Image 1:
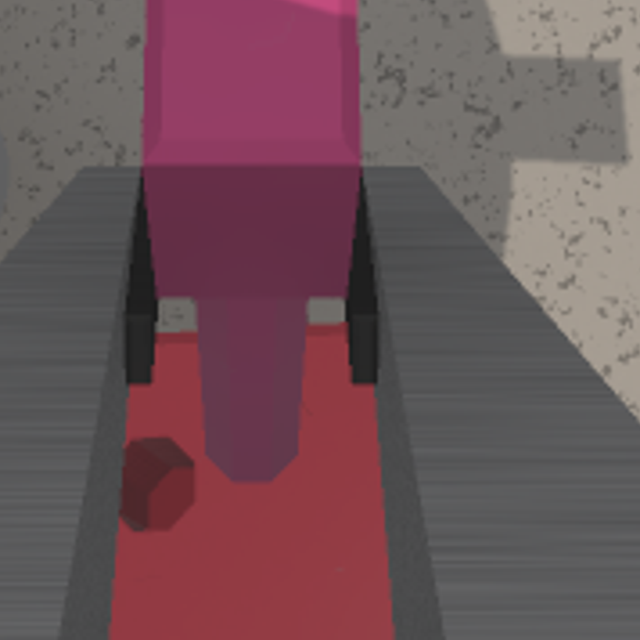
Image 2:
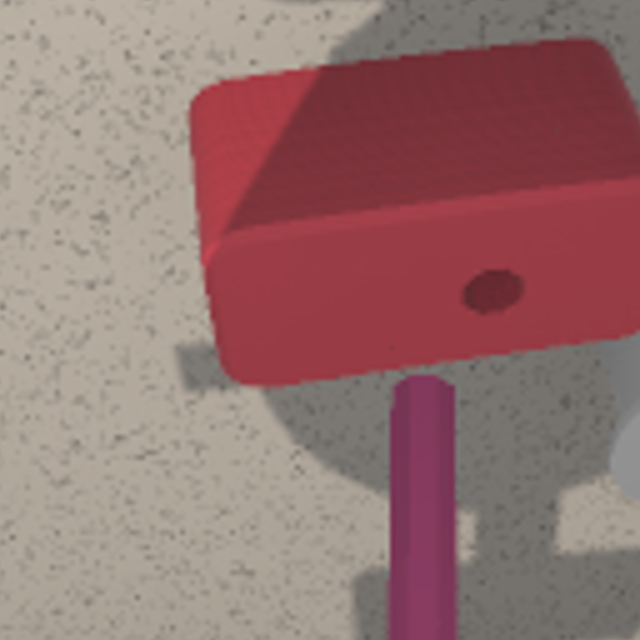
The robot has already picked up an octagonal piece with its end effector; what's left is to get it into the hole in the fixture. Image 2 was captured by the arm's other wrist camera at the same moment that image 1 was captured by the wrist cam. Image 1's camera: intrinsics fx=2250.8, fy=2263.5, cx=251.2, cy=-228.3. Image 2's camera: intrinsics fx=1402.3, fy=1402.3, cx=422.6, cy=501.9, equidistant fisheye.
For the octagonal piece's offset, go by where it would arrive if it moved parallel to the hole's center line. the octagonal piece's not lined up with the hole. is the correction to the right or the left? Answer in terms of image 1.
to the left

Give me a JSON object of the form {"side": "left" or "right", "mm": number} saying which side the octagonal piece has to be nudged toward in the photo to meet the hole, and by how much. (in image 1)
{"side": "left", "mm": 11.4}

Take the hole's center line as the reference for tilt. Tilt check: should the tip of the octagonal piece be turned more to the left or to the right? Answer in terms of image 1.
right

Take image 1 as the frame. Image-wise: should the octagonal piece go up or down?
Down

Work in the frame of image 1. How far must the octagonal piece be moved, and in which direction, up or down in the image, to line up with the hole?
1.5 mm down

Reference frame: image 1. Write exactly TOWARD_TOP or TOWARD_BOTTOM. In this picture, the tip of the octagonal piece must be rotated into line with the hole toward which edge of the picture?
TOWARD_TOP

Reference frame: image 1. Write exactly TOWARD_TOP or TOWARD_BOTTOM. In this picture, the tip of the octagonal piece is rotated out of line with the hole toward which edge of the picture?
TOWARD_BOTTOM
